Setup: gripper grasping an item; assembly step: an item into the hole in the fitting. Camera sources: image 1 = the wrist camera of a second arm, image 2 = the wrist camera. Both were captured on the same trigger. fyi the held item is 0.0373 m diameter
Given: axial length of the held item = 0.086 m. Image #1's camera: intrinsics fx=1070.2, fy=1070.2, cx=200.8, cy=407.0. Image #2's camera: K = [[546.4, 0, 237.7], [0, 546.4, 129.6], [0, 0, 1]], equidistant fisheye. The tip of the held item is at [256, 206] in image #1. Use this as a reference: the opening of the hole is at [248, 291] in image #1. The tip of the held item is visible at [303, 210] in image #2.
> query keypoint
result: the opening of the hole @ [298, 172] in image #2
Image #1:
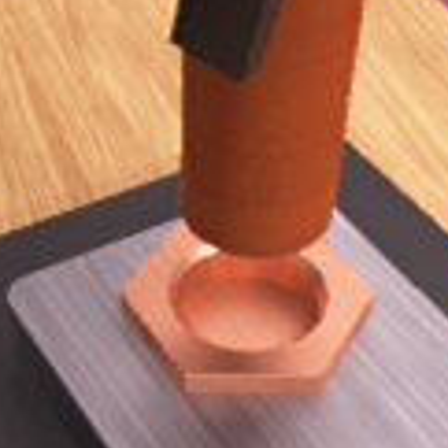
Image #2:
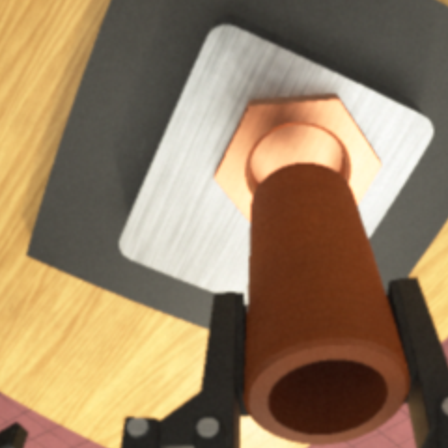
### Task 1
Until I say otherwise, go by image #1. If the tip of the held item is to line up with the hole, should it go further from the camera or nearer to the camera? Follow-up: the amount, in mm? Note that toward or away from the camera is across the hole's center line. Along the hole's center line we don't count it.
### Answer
0.4 mm further

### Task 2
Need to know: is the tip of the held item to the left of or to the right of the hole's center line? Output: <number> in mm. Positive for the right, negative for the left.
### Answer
0.2
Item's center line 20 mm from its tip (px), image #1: [261, 138]
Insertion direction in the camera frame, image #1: [-0.03, 0.64, 0.77]
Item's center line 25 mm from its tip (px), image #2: [308, 250]
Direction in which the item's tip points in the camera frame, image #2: [0.03, -0.37, 0.93]
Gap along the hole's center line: 29.2 mm
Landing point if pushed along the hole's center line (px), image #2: [297, 173]
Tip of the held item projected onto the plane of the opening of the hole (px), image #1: [248, 292]
